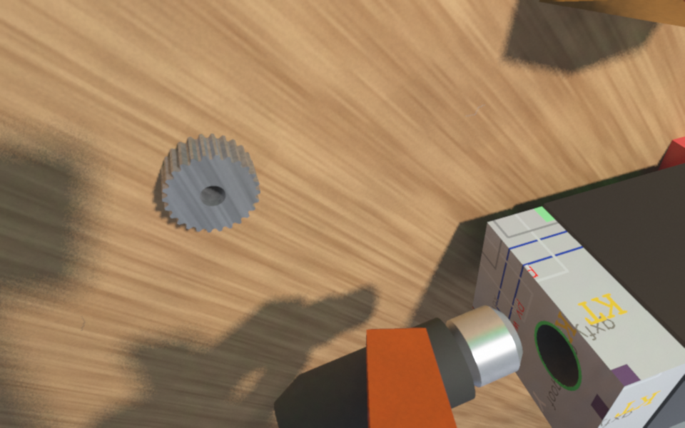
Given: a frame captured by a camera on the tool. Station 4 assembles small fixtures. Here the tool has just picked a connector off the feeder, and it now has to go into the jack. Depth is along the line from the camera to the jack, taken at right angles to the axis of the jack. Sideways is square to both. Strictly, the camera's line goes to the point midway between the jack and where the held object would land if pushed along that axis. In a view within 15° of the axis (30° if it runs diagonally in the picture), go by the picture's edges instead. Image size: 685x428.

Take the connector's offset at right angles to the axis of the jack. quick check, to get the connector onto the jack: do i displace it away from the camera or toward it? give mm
away from the camera, 16.4 mm
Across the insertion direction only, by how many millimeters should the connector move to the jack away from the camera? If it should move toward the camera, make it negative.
+16.4 mm
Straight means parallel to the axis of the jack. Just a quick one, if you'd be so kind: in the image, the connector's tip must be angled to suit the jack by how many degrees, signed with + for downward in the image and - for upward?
+4°
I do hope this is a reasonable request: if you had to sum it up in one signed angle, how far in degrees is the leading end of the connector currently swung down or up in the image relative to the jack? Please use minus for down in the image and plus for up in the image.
+4°
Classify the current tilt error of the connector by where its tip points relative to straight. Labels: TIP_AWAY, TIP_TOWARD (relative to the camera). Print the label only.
TIP_TOWARD
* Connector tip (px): (508, 333)
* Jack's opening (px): (556, 355)
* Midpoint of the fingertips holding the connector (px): (391, 369)
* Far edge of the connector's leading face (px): (501, 336)
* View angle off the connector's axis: 71°
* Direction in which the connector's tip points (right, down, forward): [0.93, -0.35, 0.12]
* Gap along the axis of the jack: 17.4 mm
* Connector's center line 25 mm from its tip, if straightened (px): (408, 367)
